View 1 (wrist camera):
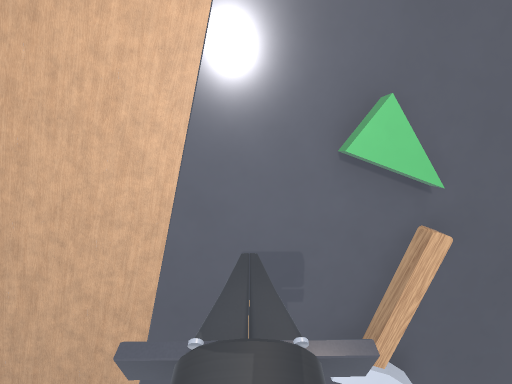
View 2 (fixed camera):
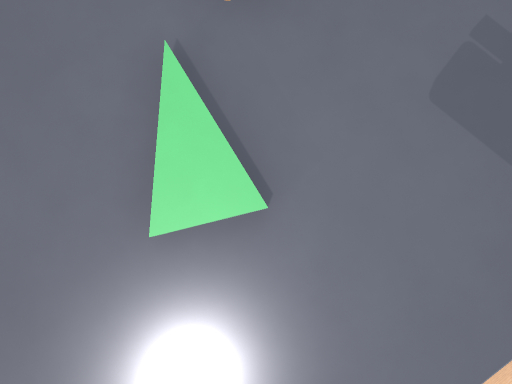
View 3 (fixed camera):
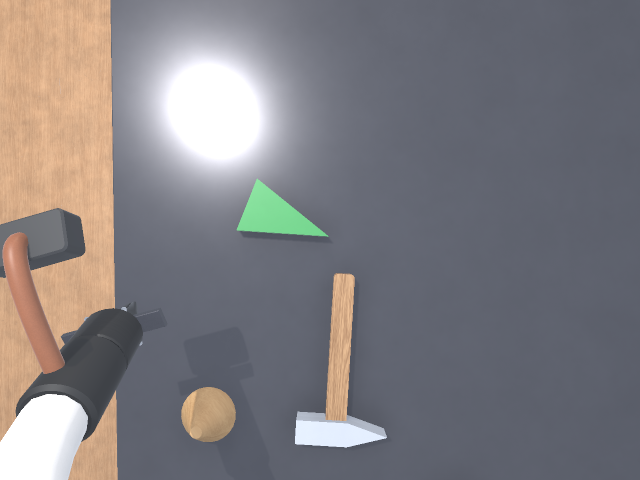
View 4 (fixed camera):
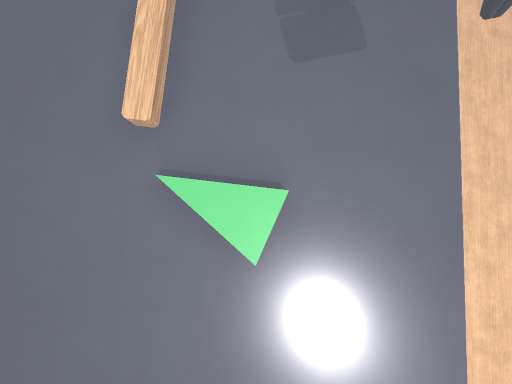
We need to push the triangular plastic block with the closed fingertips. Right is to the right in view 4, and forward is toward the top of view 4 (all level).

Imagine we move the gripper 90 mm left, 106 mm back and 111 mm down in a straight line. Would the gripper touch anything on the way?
No
